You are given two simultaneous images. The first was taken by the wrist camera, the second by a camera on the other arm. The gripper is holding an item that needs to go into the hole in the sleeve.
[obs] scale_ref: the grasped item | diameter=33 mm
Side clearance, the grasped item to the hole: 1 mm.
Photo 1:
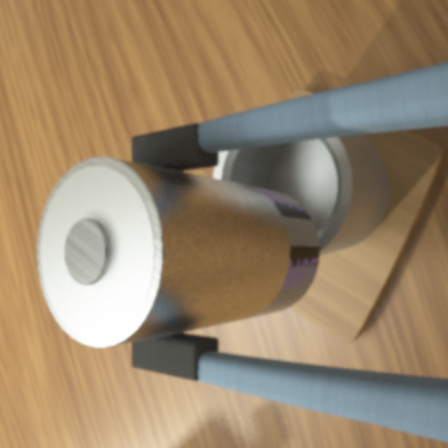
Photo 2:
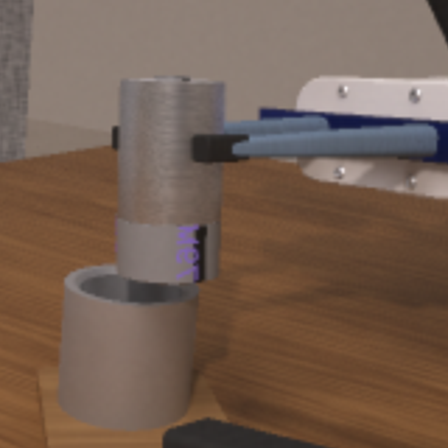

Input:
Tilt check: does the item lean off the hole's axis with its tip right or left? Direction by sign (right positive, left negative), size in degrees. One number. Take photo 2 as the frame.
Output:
3
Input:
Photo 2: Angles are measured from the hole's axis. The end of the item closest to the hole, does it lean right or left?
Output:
It leans right.
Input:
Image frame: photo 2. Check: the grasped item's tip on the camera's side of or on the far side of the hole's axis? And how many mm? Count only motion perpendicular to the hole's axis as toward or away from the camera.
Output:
14.6 mm to the camera's side
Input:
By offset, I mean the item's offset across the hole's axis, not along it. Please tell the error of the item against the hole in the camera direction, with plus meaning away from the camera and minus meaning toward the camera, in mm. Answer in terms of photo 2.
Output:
-14.6 mm
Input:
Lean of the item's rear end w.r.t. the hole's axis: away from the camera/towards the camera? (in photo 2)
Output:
away
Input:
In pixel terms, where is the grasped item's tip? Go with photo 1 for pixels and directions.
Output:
(264, 252)
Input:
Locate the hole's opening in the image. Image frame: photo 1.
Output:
(277, 184)
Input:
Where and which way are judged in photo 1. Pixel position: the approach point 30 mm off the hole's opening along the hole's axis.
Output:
(218, 181)
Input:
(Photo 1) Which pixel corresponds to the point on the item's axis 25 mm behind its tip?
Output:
(211, 252)
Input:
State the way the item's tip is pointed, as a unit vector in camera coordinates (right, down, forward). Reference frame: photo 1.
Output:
[0.70, 0.00, 0.71]
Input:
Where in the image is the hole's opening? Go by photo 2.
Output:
(132, 284)
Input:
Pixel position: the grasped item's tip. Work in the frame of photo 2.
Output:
(167, 273)
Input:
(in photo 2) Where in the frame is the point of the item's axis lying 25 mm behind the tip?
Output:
(169, 194)
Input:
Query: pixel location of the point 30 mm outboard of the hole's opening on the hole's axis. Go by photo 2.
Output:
(139, 196)
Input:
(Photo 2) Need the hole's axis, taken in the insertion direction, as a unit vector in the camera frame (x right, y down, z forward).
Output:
[-0.08, 0.98, 0.17]
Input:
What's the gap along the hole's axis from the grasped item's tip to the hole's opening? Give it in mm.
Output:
9.1 mm
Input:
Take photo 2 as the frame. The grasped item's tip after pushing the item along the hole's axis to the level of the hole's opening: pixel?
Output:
(165, 300)
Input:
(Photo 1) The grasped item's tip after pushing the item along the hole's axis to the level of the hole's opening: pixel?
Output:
(279, 249)
